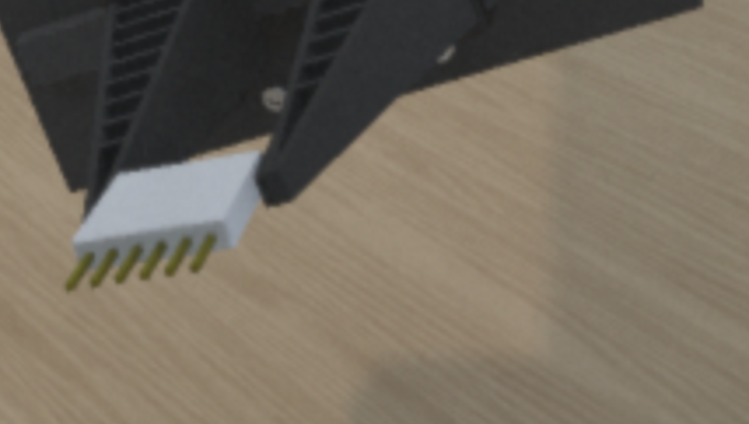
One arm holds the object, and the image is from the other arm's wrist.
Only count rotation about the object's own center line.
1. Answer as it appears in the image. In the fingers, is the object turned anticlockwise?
no

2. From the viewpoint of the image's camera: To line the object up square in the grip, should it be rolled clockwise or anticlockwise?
anticlockwise

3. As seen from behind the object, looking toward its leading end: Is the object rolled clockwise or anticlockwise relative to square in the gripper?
anticlockwise
